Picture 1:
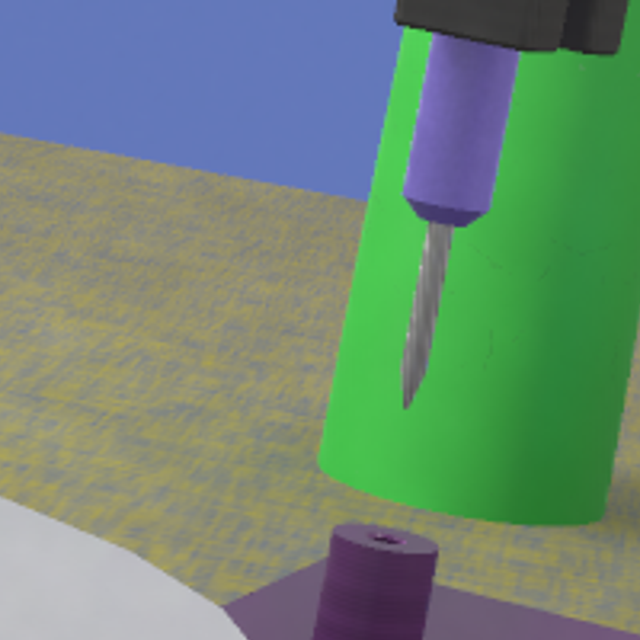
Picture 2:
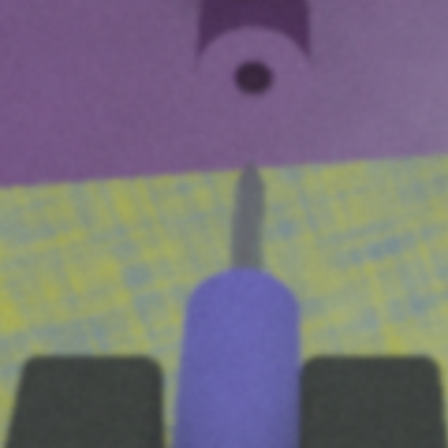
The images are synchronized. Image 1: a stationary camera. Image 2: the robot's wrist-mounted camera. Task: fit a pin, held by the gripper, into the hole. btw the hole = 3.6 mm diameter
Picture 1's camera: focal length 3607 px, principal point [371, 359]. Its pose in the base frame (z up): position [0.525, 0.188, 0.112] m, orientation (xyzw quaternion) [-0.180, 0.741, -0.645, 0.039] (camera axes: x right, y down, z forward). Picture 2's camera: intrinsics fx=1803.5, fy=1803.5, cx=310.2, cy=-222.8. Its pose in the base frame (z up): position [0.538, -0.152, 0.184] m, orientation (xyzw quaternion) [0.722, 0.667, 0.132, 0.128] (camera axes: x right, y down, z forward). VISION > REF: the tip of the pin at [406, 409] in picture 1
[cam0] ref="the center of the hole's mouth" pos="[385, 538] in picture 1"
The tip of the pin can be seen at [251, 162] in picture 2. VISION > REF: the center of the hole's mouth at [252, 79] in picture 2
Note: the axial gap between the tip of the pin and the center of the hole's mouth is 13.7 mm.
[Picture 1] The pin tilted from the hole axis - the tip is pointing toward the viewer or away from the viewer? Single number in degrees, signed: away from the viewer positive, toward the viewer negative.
-1
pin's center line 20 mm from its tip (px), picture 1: [442, 218]
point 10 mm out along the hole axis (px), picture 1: [403, 444]
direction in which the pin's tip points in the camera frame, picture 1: [-0.19, 0.97, 0.15]
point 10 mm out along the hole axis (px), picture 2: [251, 136]
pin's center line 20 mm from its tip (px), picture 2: [243, 303]
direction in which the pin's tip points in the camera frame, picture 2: [0.00, -0.36, 0.93]
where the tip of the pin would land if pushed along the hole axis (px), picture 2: [252, 82]
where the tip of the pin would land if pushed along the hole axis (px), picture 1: [382, 537]
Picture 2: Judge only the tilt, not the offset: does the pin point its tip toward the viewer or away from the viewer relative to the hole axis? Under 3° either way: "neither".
neither
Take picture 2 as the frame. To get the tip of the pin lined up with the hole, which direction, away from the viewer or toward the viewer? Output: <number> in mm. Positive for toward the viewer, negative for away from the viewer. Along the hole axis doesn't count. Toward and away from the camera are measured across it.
0
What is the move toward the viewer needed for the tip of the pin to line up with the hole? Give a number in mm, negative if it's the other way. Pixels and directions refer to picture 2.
0
